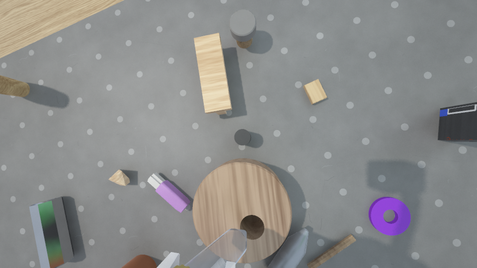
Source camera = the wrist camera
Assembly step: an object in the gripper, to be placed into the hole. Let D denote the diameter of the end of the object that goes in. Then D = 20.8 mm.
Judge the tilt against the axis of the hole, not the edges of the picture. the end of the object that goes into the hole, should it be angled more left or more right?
left
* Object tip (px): (244, 232)
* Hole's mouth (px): (252, 227)
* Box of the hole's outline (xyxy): [240, 214, 264, 239]
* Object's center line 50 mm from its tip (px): (213, 264)
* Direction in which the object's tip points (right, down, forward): [0.42, 0.09, 0.90]
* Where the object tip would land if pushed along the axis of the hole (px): (244, 229)
